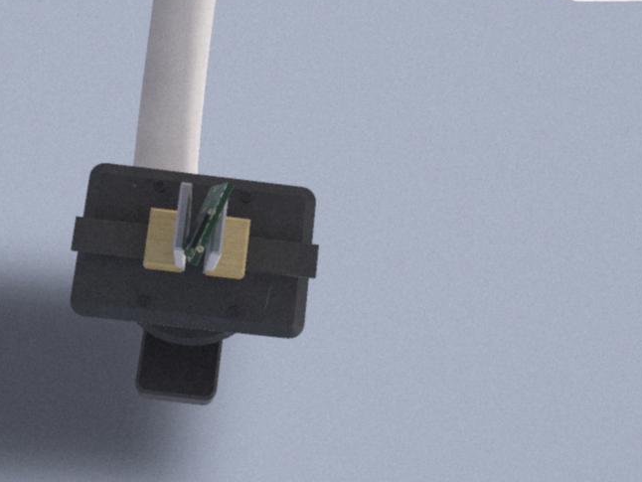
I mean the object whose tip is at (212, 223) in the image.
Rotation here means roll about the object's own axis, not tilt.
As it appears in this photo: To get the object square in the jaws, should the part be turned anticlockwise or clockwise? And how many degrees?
anticlockwise, 18 deg
